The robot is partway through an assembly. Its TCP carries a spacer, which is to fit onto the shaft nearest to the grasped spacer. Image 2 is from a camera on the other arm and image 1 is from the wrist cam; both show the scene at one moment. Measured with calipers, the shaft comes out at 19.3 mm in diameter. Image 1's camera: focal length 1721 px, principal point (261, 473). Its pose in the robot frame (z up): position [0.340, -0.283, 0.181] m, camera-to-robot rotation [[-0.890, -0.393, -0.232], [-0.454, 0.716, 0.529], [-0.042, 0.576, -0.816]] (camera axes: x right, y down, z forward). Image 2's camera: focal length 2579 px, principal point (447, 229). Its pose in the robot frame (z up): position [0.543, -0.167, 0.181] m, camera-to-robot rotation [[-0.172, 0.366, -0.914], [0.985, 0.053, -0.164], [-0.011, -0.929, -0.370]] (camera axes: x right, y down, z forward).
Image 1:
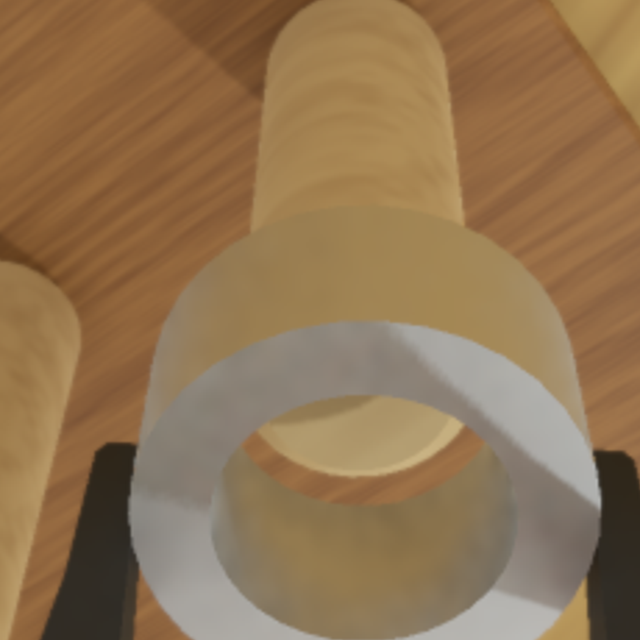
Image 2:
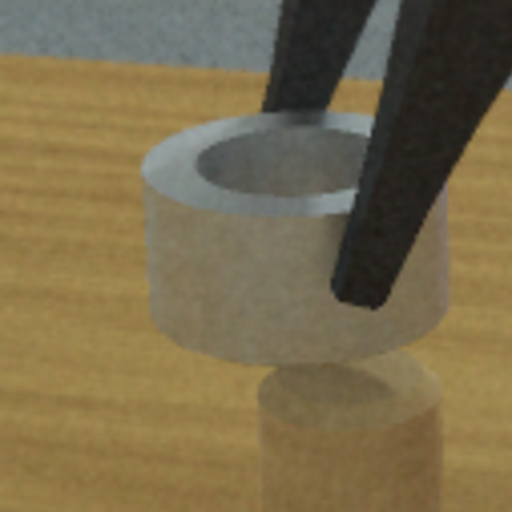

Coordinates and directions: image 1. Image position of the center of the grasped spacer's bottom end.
(361, 394)

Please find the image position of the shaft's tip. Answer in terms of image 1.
(358, 390)

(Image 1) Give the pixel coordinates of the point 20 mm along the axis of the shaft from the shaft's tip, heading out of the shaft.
(359, 547)

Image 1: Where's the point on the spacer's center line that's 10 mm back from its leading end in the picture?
(362, 473)

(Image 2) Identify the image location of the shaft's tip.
(349, 372)

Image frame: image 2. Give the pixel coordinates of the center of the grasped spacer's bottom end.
(300, 305)

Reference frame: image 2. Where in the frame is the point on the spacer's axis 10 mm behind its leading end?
(297, 214)

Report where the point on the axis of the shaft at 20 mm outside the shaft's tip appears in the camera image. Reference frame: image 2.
(344, 193)

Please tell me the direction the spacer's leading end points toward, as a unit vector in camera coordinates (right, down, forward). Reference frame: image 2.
[0.01, 0.93, 0.37]

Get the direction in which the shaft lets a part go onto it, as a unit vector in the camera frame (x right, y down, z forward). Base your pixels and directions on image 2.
[0.01, 0.93, 0.37]

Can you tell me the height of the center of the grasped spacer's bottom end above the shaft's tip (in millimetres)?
8.3

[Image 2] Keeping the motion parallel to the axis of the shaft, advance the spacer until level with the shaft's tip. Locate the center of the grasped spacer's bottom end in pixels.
(302, 378)

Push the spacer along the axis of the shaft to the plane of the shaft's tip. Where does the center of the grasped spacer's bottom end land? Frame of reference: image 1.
(361, 336)

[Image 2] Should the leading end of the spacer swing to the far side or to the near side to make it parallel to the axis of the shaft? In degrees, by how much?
0°

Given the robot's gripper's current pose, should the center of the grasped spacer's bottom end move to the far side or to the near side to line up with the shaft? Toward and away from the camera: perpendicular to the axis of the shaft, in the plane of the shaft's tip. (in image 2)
Far side

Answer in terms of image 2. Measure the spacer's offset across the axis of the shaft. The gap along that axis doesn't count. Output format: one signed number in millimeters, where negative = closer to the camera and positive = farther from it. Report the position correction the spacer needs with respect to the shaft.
1.1

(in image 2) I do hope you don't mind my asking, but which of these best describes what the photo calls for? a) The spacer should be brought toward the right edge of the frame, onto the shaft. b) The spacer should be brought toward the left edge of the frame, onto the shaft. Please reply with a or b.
a
